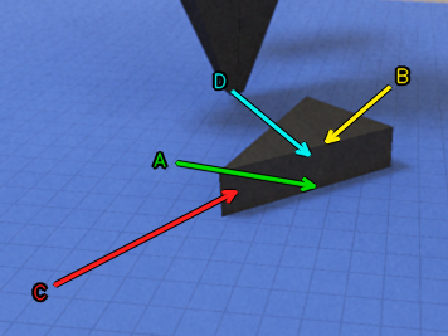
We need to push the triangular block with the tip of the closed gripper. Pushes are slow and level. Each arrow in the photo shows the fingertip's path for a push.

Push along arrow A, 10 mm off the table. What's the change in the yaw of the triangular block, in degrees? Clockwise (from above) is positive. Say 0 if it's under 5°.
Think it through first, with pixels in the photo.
The push goes from (178, 163) to (313, 185).
In the photo, it goes mostly right.
The center of mass is at (310, 149). Projected to the push's height, it's at (310, 142).
The push's line passes below the center of mass.
Pushing right, below the center of mass, turns it counterclockwise.
Answer: -44
